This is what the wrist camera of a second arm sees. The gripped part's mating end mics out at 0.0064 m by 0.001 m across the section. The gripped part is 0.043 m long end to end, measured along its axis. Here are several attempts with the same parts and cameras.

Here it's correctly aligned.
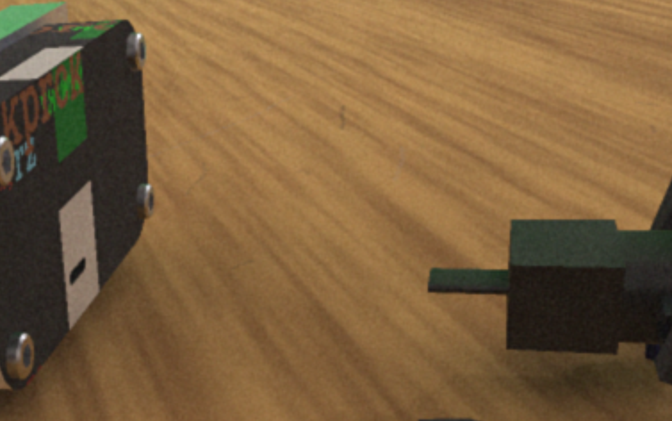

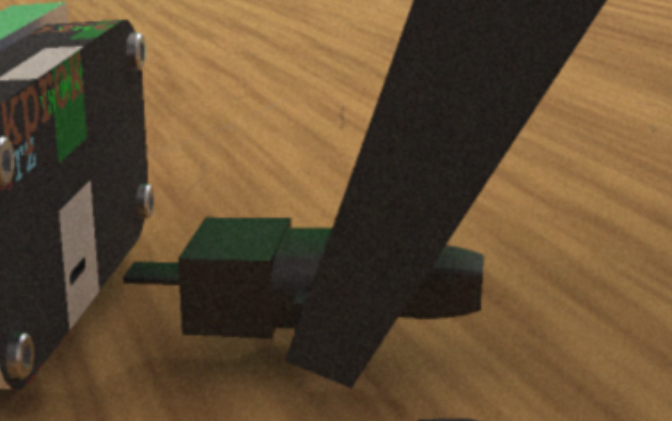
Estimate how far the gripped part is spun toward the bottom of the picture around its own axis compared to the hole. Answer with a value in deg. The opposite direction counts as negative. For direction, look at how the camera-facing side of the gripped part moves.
0
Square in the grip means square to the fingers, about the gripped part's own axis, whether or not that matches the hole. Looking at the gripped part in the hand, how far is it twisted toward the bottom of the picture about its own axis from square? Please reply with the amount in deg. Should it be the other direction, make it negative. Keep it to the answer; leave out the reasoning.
0

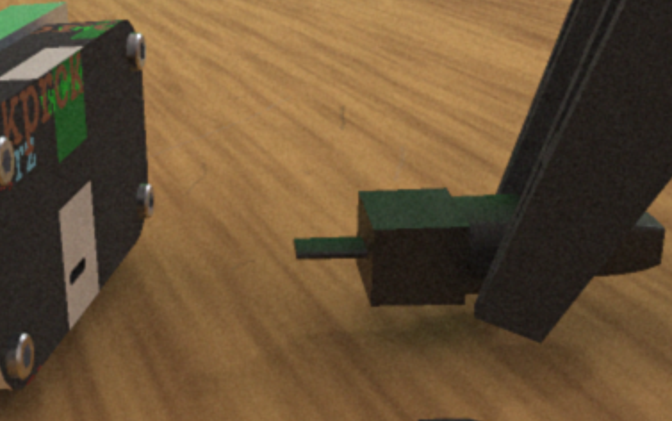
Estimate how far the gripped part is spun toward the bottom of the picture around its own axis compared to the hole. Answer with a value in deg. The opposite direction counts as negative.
0
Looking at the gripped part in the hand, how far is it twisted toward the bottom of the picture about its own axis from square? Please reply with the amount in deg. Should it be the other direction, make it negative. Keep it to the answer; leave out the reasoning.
0

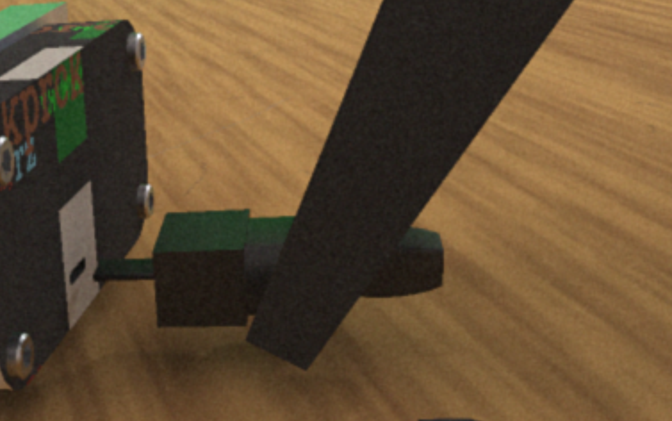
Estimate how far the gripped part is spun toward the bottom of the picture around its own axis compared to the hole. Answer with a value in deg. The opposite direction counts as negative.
0
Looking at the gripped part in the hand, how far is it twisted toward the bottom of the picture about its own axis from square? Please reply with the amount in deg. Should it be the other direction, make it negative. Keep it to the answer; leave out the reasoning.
0

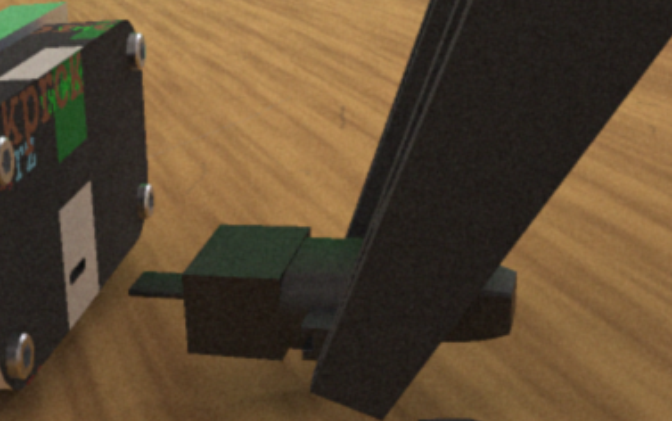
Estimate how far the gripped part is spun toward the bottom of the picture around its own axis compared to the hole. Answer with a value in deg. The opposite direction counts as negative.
2
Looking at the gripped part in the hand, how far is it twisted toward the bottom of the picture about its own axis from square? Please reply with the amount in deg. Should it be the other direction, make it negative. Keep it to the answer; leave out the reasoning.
0
